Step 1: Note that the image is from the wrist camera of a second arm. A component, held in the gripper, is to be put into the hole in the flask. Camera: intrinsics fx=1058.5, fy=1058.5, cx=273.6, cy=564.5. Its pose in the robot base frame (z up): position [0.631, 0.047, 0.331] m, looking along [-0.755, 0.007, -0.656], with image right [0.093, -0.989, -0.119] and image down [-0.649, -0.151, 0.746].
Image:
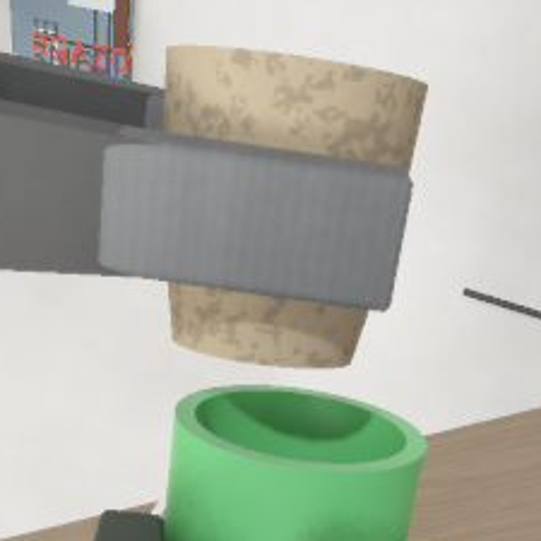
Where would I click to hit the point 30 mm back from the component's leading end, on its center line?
(296, 75)

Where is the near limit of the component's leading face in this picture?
(257, 364)

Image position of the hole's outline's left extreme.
(195, 408)

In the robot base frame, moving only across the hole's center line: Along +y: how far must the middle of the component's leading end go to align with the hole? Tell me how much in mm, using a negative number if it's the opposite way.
-5.9

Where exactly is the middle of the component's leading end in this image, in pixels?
(262, 349)

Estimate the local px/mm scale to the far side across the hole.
2.4

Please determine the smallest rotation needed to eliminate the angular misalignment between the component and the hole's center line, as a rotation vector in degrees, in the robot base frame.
[0, -5, 0]

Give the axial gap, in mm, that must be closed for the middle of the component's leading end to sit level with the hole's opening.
11.1 mm

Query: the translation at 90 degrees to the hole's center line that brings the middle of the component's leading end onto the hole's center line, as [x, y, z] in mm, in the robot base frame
[-3.2, -5.9, -7.5]

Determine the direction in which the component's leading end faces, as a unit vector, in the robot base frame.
[-0.88, -0.01, 0.48]

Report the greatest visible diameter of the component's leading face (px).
180 px

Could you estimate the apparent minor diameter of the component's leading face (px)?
29 px

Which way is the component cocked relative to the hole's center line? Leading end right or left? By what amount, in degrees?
0 deg

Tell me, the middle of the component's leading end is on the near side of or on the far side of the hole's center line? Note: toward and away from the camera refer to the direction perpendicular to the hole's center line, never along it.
near side

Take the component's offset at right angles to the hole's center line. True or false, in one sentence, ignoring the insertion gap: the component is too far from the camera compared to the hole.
False, it is not too far from the camera.

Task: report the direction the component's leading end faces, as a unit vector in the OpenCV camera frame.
[-0.13, 0.93, 0.35]

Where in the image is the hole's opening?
(301, 424)

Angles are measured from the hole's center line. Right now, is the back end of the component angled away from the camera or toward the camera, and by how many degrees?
Away from the camera, 5 degrees

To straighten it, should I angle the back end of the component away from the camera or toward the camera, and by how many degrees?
Toward the camera, 5 degrees

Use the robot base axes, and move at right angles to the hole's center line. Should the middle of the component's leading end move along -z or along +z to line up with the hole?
-z

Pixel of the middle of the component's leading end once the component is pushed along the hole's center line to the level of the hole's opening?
(250, 437)

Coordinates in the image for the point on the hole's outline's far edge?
(303, 393)

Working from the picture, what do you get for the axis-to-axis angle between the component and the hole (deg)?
5 deg
